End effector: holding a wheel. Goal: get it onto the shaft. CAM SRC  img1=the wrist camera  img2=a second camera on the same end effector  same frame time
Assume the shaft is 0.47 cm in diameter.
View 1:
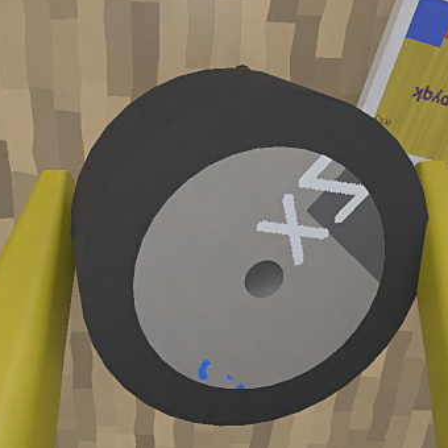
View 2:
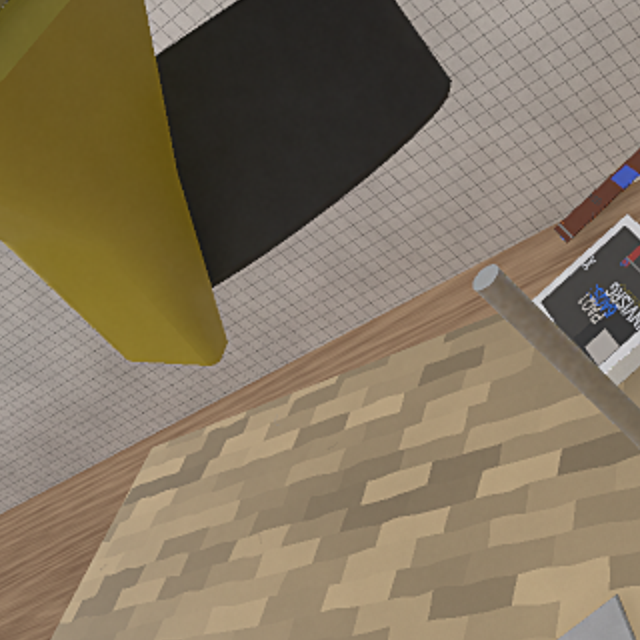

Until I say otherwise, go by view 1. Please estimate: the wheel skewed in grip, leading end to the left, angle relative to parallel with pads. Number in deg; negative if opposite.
+17.1
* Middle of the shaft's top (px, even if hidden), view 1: (284, 165)
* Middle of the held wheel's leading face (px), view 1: (219, 223)
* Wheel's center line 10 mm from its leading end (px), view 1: (239, 248)
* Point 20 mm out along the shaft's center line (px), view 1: (300, 197)
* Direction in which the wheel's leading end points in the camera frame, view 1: [-0.24, -0.45, 0.86]
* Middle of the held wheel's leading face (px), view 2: (300, 194)
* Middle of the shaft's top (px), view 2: (485, 277)
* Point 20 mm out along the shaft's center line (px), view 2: (391, 184)
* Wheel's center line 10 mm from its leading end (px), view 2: (245, 123)
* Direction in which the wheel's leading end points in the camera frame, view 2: [0.56, 0.79, 0.27]
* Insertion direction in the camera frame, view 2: [0.61, 0.65, 0.46]
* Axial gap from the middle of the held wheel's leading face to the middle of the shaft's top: 31.3 mm
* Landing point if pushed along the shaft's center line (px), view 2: (471, 349)
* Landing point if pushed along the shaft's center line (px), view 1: (215, 168)

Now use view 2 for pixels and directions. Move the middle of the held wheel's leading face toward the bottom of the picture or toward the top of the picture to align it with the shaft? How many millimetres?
8.4 mm up

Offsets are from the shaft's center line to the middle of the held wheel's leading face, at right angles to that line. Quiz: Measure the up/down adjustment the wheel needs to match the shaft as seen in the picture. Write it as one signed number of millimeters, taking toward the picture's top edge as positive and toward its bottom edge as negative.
+8.4 mm

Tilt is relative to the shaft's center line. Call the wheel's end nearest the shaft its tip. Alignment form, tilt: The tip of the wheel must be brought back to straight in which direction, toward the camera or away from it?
The tip must be brought back 10.7° away from the camera.

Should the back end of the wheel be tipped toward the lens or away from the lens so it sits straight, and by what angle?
Toward the lens, 10.7°
